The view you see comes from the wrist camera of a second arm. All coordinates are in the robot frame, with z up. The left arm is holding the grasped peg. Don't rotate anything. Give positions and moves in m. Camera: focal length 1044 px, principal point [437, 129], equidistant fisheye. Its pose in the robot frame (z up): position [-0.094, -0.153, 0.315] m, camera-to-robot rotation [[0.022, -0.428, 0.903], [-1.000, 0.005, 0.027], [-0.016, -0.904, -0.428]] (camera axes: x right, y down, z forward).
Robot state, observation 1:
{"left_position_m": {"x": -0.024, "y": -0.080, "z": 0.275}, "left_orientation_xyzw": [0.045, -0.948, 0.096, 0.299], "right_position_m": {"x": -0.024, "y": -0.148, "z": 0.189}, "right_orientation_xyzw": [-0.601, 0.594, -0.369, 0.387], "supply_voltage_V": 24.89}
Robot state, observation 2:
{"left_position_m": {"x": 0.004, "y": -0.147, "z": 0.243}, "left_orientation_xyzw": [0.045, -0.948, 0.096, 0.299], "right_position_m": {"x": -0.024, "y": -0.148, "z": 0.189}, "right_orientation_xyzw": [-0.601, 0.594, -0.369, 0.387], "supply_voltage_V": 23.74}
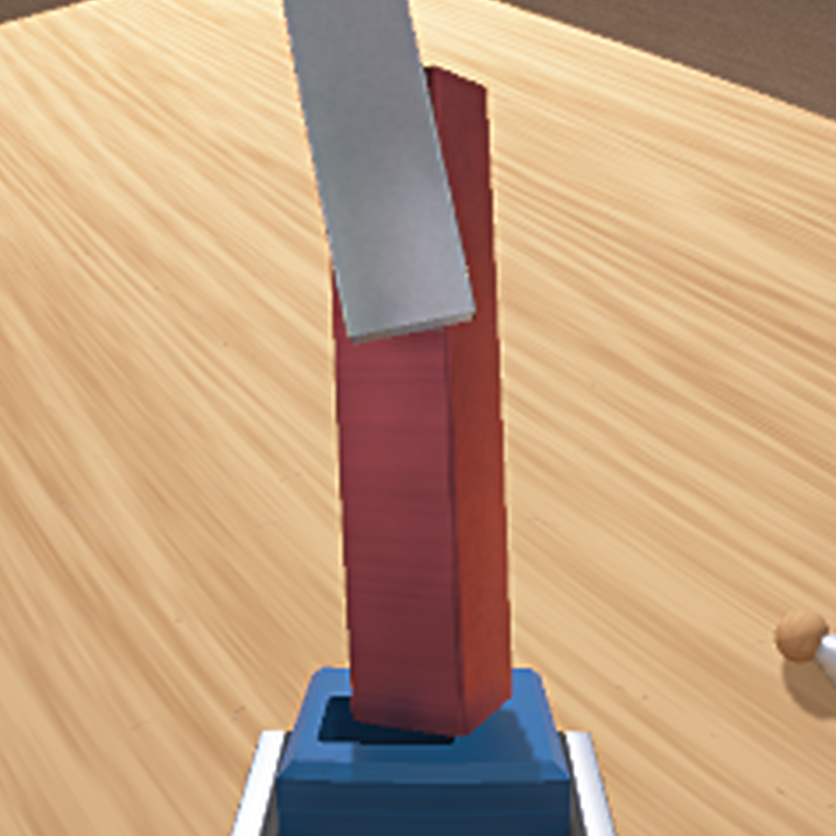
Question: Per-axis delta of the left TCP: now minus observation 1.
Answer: {"x": 0.028, "y": -0.067, "z": -0.032}
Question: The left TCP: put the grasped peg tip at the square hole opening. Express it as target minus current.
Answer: {"x": -0.001, "y": 0.006, "z": -0.001}
